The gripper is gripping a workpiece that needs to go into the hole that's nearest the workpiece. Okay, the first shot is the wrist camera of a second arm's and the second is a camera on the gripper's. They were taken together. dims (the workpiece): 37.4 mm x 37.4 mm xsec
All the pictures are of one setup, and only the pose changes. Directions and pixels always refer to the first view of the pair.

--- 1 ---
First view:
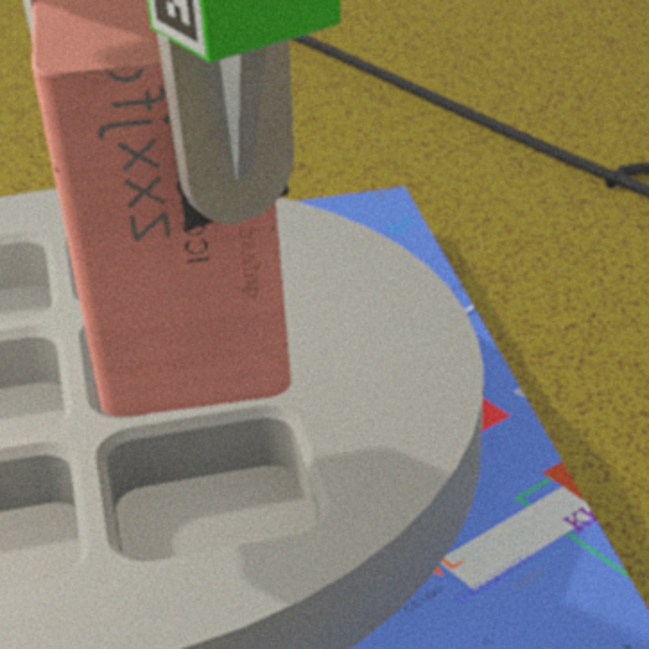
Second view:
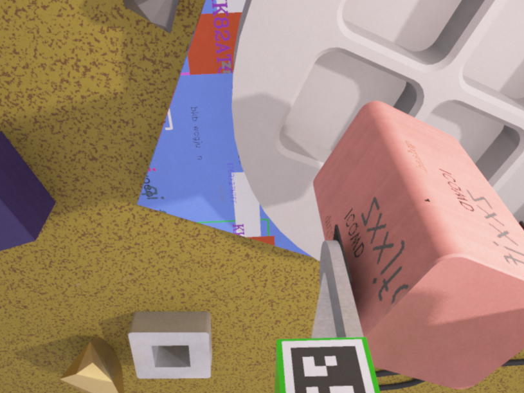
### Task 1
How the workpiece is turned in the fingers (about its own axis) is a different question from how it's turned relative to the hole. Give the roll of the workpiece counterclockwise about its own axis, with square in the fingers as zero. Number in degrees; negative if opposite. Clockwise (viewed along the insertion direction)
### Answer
-26
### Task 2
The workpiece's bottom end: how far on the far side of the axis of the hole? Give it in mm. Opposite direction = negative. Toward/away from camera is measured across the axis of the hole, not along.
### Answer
+9.0
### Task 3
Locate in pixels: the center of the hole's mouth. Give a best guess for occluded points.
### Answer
(209, 478)

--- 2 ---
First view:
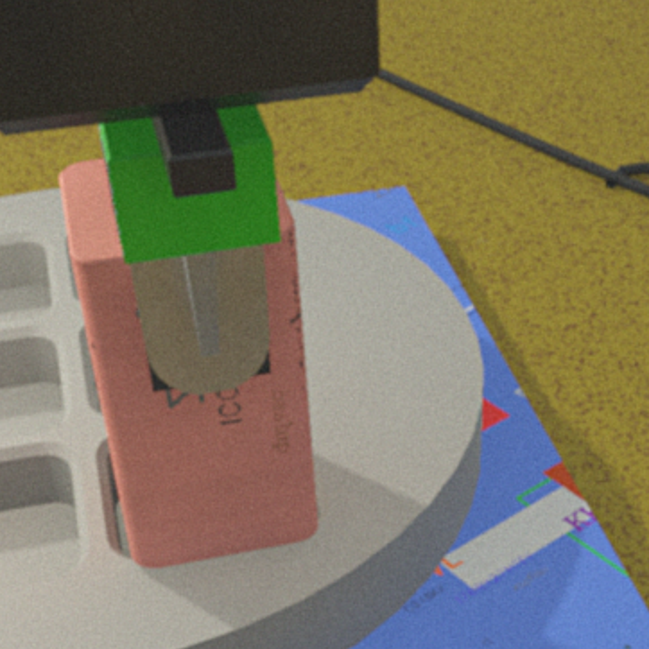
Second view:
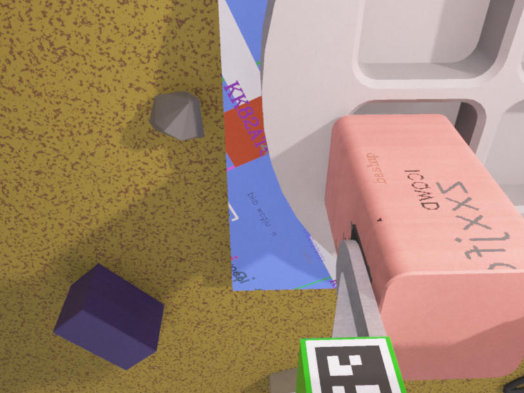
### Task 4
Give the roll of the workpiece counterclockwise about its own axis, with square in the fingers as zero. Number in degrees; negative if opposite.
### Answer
0
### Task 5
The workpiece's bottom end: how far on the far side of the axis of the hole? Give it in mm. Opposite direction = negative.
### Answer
-8.1
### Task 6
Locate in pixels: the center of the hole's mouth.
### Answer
(209, 478)

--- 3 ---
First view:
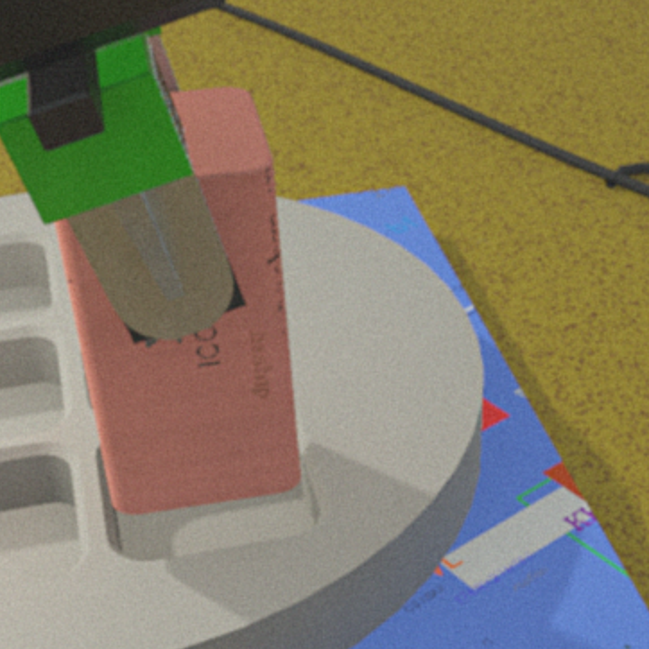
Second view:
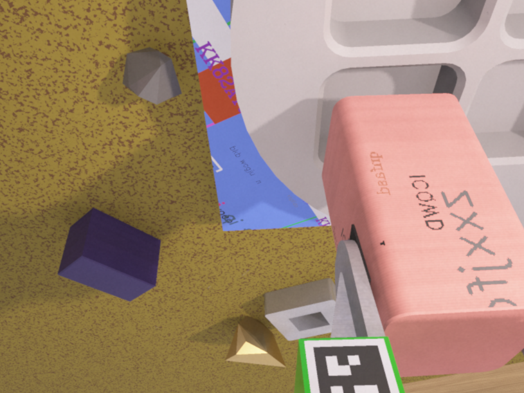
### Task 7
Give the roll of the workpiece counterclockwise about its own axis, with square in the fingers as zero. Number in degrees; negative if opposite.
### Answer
0
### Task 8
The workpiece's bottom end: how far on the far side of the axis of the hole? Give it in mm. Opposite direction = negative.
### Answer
-1.9
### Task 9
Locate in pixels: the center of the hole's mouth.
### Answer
(209, 478)

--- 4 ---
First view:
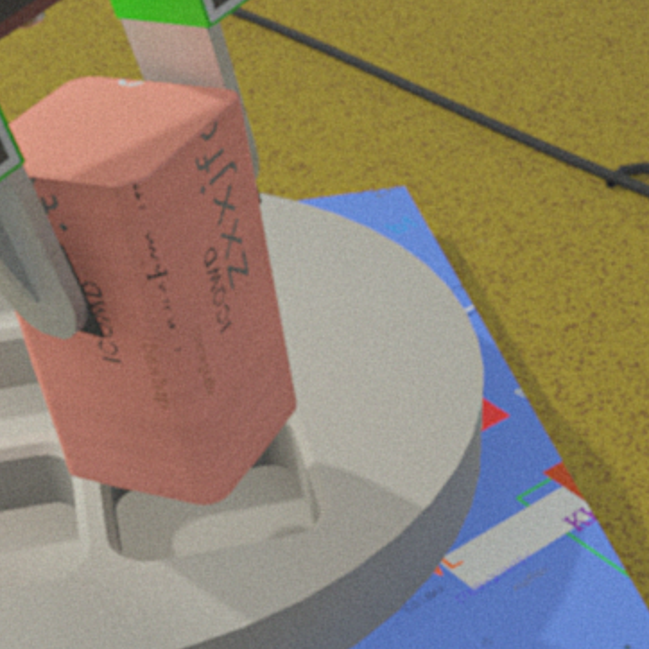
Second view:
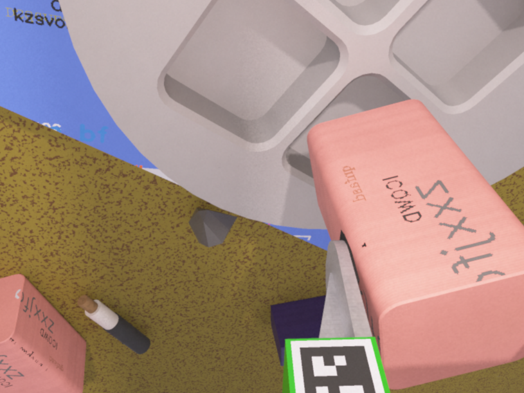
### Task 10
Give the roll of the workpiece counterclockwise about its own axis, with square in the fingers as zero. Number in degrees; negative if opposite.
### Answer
+12
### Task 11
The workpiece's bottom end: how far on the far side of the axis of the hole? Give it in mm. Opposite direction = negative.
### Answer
+1.0
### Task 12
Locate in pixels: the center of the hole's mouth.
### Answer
(209, 478)
